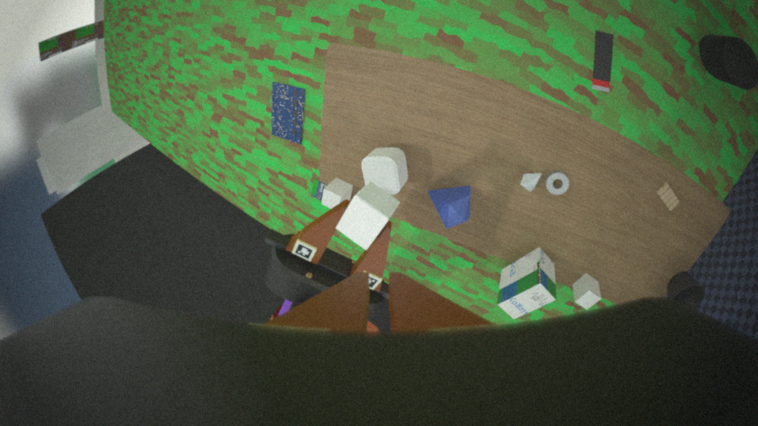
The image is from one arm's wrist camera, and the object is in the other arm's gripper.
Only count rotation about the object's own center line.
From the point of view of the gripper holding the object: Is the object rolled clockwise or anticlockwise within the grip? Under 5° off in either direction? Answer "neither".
anticlockwise

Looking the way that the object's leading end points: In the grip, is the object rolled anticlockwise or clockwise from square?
anticlockwise

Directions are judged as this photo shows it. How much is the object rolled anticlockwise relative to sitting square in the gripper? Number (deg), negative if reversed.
-14.8
